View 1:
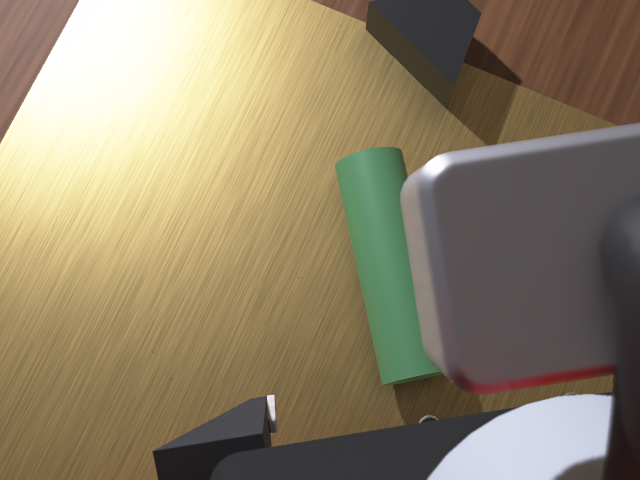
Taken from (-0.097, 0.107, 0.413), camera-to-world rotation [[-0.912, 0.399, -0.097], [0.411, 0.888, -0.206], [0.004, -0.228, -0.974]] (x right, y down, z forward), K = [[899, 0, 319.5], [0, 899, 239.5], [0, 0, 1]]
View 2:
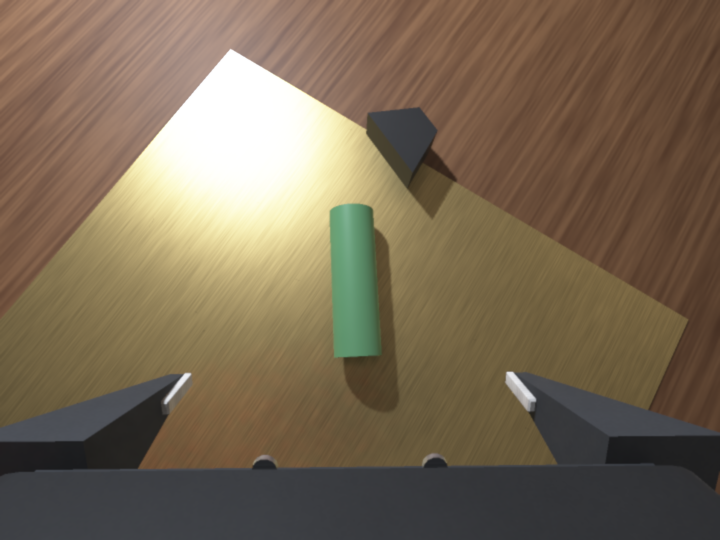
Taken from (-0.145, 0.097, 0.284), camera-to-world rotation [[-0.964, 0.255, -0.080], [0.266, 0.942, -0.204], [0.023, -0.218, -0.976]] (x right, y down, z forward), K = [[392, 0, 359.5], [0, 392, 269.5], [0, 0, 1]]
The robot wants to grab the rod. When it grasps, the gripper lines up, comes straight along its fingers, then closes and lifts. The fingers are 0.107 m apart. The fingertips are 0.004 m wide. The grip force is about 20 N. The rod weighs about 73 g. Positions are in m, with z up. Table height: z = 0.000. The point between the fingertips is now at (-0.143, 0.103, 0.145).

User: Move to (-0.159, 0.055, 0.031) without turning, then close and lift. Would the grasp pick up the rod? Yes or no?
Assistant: No

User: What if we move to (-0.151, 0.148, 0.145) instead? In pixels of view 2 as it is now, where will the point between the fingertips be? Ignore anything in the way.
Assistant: (409, 510)

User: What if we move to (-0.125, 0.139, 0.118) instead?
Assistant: (329, 481)

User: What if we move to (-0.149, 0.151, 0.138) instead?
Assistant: (405, 515)

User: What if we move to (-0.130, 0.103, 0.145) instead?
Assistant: (311, 389)
